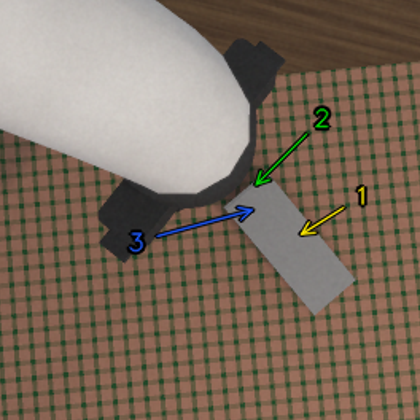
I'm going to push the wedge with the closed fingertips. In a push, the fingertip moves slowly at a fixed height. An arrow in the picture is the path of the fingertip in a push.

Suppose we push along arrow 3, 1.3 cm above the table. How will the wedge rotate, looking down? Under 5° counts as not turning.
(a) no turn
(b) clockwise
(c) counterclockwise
b
